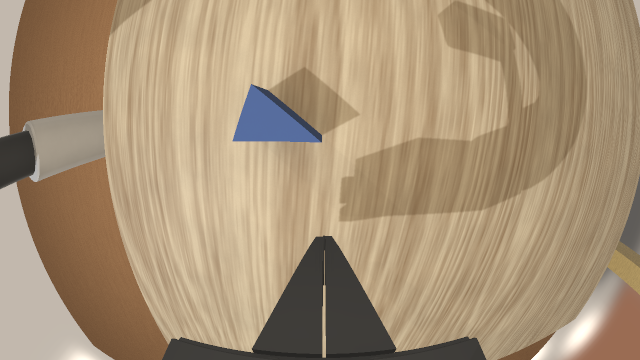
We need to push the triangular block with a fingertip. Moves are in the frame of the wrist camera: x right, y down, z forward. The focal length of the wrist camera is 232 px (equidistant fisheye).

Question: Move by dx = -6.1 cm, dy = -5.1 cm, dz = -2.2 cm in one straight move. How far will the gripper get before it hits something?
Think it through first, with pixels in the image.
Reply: Path of the gripper's tip: (324, 241) to (218, 160)
Height above the table: 2.3 cm to 3.0 cm
Nothing is in the way.
Answer: All the way
